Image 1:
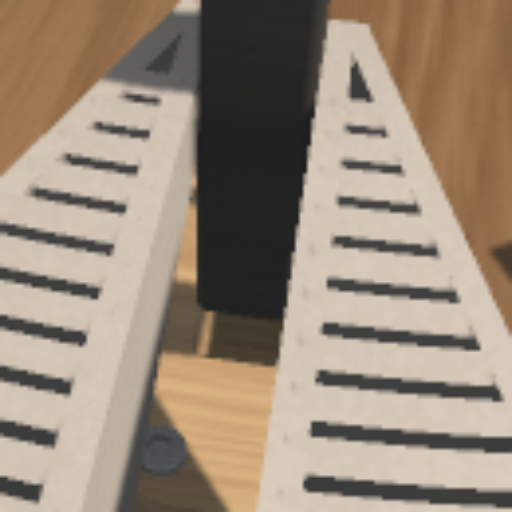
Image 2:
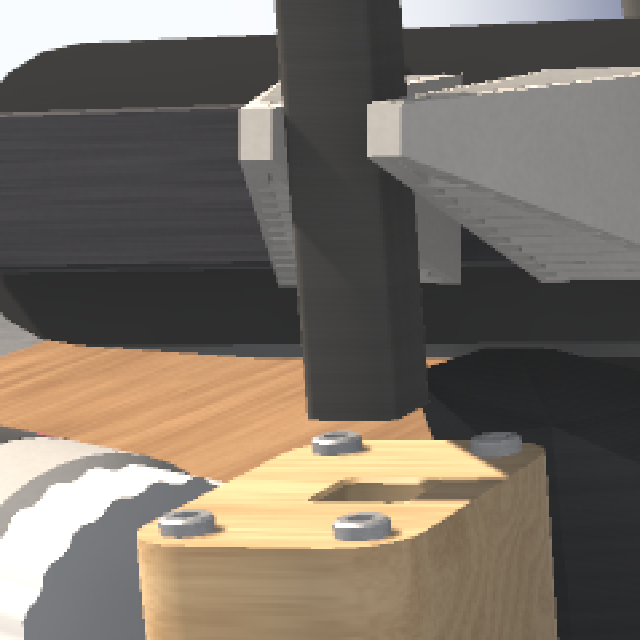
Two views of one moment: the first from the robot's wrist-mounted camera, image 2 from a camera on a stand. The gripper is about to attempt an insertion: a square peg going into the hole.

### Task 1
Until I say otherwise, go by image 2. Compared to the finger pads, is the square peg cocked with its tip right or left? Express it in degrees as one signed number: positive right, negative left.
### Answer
0

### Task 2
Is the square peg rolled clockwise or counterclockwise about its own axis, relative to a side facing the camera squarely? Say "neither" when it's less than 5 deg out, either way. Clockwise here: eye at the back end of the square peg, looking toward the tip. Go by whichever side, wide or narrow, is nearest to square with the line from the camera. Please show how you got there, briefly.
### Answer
Across its tip, its midline runs from [323, 410] to [414, 411]
Square to the camera, that would run from [319, 414] to [418, 407]
So it's rolled about 23° clockwise
Answer: Clockwise

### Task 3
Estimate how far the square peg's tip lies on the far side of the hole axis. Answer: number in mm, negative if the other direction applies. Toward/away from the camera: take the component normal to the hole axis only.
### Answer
0.0

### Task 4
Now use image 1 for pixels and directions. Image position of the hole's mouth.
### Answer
[247, 322]

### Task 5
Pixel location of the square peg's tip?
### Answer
[250, 279]

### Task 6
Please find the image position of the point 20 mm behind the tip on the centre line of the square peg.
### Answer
[258, 144]

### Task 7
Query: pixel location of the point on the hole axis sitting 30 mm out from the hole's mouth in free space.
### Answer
[260, 128]

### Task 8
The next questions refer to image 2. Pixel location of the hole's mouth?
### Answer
[375, 490]

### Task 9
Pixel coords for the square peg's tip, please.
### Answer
[368, 410]

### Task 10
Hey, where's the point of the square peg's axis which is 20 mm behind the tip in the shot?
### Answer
[353, 207]

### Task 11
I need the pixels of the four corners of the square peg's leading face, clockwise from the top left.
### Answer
[303, 420], [342, 400], [432, 401], [396, 421]

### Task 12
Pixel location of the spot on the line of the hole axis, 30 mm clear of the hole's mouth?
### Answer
[351, 186]

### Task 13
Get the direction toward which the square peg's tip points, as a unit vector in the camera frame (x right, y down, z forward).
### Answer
[0.06, 0.98, 0.21]

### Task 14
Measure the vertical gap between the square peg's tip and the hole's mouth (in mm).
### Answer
8.0

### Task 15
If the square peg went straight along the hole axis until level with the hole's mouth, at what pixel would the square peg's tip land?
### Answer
[375, 490]

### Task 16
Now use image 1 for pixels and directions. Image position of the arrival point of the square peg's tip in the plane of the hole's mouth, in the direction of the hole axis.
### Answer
[247, 322]
